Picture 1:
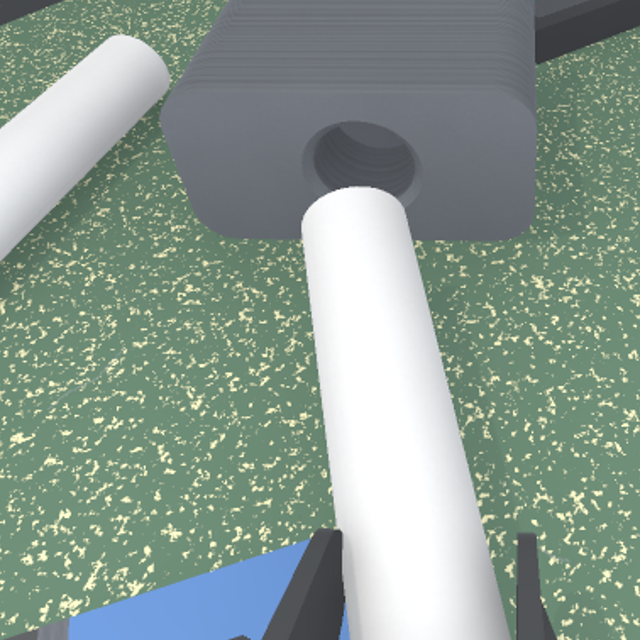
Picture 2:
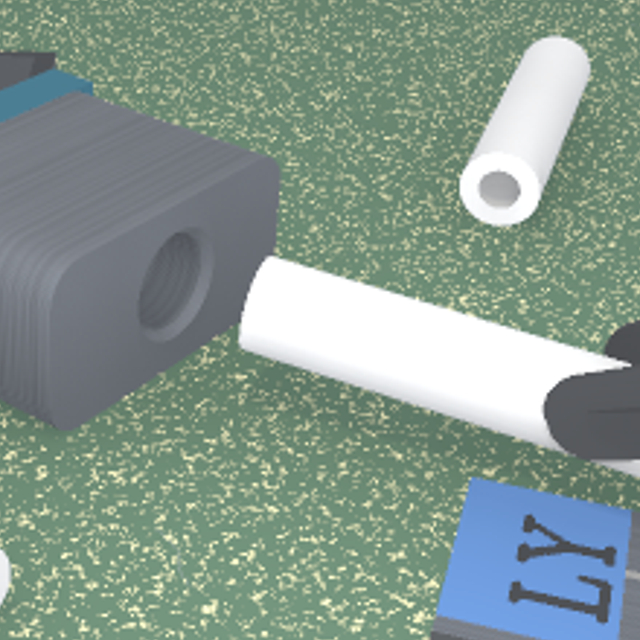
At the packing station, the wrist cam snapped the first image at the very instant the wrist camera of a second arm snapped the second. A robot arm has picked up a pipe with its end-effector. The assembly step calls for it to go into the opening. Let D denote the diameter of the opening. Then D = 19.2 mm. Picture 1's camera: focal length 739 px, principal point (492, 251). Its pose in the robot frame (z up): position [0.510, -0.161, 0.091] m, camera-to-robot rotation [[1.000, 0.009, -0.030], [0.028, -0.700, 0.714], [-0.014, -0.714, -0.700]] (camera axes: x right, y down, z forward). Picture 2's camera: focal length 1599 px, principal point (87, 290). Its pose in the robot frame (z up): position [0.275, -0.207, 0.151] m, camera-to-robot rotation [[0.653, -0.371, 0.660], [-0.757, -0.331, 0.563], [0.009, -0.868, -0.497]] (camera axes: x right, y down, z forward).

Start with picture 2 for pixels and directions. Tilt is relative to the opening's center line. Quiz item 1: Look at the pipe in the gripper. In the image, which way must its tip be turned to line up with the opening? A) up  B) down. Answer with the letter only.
A
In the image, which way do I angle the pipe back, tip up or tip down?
Tip up
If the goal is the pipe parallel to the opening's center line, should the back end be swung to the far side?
No
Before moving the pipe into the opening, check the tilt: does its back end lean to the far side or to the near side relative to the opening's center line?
Far side
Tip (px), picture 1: (354, 224)
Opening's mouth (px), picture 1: (362, 171)
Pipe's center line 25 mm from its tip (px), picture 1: (376, 345)
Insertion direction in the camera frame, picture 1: [0.03, -0.70, 0.71]
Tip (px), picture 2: (257, 302)
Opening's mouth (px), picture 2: (176, 284)
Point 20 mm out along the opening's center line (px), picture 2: (265, 321)
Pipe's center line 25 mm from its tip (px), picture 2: (391, 344)
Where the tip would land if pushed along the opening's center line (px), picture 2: (182, 272)
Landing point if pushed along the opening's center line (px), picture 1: (369, 163)
